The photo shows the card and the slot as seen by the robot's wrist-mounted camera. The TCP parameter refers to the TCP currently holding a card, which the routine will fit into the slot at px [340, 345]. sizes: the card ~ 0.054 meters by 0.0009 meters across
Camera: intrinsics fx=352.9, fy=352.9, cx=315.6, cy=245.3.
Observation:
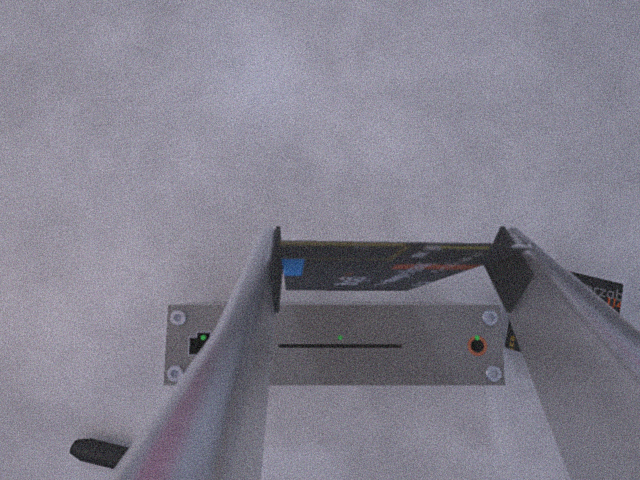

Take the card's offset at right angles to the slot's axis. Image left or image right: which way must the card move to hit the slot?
Image left

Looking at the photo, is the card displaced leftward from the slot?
No

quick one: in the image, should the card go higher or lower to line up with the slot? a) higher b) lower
b

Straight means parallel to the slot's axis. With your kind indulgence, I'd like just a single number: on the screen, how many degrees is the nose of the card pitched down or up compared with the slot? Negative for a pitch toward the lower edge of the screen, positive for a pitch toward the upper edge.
-6°

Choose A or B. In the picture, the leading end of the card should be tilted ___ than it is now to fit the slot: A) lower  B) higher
B

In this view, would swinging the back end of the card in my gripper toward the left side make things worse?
No
